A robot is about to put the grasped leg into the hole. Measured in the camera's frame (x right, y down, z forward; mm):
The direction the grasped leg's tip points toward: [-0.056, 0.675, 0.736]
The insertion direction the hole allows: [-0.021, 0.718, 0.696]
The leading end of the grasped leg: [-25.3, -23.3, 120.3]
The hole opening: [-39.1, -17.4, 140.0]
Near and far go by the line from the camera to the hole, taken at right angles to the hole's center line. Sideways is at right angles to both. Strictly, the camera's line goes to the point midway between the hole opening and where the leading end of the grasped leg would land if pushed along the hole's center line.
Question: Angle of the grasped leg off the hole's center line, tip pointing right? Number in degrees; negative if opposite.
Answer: -1
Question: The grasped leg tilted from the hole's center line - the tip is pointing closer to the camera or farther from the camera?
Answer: farther
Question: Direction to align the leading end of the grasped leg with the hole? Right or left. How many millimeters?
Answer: 10.2 mm left
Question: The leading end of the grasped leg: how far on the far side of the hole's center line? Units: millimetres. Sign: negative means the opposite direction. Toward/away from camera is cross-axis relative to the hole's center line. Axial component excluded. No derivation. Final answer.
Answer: -13.3
